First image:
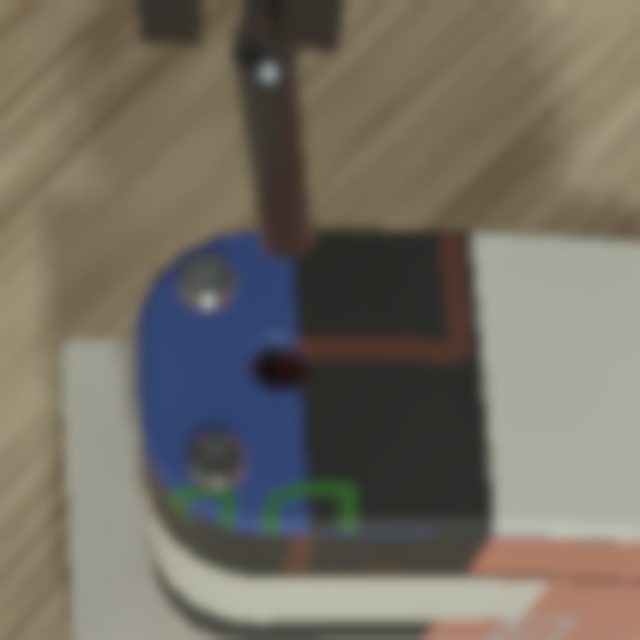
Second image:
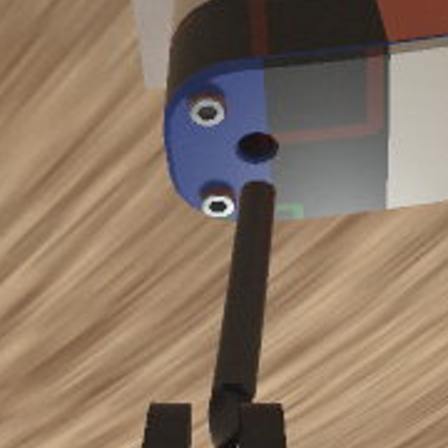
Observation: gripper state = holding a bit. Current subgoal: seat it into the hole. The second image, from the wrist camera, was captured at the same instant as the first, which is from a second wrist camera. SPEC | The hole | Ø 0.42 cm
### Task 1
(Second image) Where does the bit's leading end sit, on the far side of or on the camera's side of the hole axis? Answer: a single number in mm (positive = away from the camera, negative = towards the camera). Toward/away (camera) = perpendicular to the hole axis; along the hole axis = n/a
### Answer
-4.8
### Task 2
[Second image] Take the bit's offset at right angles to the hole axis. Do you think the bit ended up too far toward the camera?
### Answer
Yes
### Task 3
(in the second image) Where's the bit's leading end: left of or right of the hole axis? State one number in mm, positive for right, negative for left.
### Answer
0.0
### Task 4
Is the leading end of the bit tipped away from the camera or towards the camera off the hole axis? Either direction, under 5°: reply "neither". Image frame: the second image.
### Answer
neither
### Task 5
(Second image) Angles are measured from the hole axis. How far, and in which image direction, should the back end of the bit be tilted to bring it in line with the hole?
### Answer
6° to the right
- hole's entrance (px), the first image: (279, 363)
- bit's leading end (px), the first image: (286, 240)
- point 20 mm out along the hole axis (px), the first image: (295, 251)
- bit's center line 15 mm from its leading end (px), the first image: (274, 138)
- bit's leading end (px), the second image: (258, 189)
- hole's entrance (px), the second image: (256, 148)
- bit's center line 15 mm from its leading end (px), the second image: (245, 301)
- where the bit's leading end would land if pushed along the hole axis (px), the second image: (255, 117)
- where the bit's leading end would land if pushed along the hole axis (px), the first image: (277, 308)
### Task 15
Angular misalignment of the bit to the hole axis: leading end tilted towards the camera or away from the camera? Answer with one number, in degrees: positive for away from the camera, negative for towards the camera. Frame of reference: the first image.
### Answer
1
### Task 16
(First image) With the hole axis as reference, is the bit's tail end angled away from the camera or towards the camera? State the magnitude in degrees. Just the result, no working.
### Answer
1° towards
